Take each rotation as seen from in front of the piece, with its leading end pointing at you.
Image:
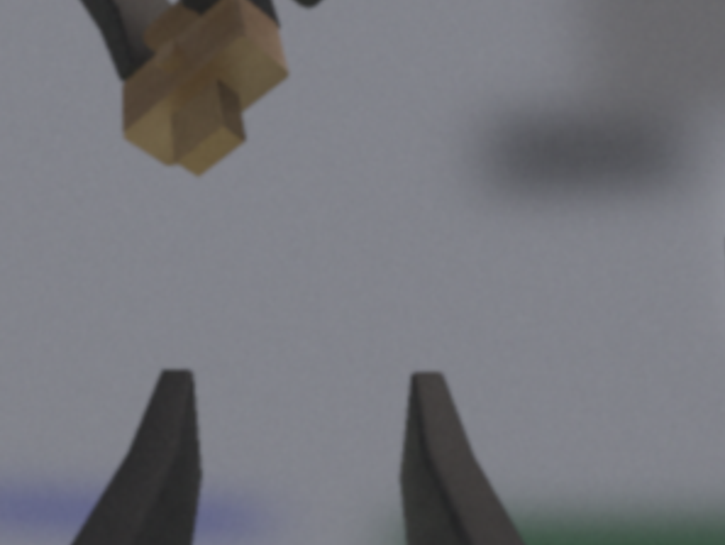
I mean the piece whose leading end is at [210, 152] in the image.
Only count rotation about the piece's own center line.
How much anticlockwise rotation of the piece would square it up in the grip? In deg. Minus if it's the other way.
9
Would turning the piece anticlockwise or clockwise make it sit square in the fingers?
anticlockwise
